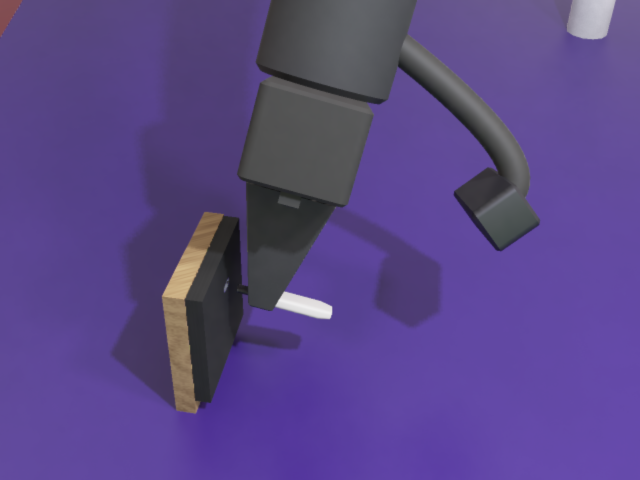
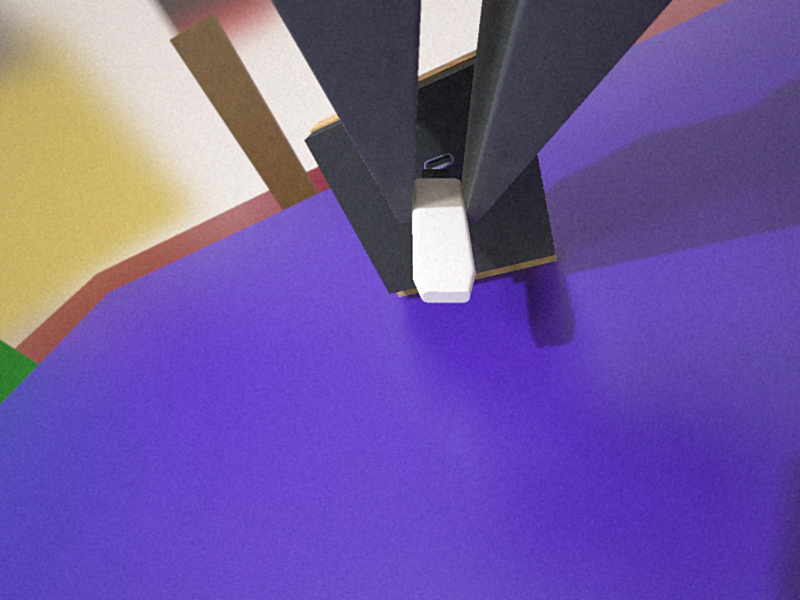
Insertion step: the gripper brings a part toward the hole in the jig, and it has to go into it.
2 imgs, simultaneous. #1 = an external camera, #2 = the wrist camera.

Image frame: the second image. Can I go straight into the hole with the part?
No. Swing the part's tail end 8° left and 10° to the near side, pivoting on its tip. Twist it 24° counterclockwise, as seen from its tail end. Move the part 0.5 mm right and 0.8 mm to the near side. Then push it straight in.
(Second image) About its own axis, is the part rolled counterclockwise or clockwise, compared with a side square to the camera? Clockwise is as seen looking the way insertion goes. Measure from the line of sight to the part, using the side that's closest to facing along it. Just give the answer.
clockwise
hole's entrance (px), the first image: (226, 284)
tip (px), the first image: (237, 287)
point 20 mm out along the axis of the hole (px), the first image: (266, 289)
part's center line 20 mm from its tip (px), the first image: (276, 298)
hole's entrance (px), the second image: (438, 162)
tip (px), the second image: (435, 172)
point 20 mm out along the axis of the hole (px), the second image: (434, 190)
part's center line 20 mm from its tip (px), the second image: (438, 215)
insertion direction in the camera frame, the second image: [0.14, -0.66, 0.74]
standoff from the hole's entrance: 5.7 mm
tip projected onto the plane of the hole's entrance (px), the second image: (436, 164)
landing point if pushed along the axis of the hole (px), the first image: (226, 286)
